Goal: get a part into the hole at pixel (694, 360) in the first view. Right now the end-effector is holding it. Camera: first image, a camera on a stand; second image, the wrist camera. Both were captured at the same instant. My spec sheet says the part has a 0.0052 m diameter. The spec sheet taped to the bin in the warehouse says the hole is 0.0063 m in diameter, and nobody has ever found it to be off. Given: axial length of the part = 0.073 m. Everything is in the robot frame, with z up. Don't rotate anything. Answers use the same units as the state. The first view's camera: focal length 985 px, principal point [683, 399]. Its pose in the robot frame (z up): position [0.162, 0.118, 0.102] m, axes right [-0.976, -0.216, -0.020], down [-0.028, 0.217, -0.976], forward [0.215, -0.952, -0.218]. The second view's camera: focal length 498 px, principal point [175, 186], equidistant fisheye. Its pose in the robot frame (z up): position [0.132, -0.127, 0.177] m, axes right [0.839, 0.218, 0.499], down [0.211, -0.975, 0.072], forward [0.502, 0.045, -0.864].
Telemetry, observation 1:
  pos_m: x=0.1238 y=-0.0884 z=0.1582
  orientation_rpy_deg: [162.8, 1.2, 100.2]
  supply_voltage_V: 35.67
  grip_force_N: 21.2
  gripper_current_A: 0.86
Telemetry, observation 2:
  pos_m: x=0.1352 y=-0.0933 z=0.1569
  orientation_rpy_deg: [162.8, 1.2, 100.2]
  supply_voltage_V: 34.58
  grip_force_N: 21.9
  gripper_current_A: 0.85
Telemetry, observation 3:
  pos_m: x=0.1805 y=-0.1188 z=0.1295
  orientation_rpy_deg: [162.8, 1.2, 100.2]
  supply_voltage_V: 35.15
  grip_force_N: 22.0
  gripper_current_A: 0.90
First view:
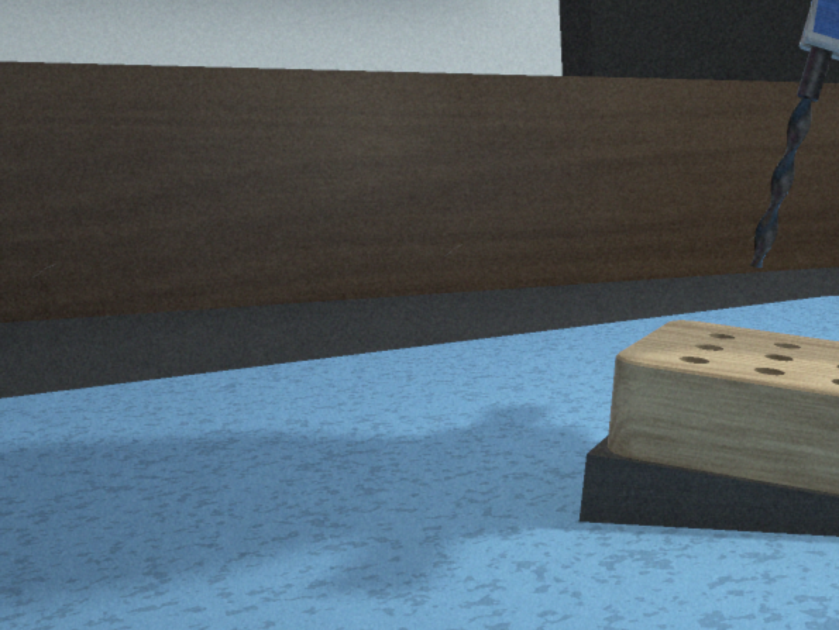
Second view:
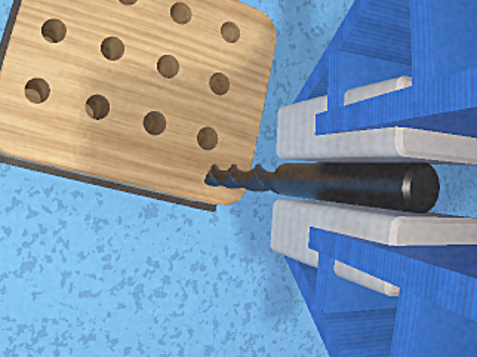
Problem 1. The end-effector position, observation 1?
x=0.1238 y=-0.0884 z=0.1582
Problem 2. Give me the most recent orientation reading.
[162.8, 1.2, 100.2]
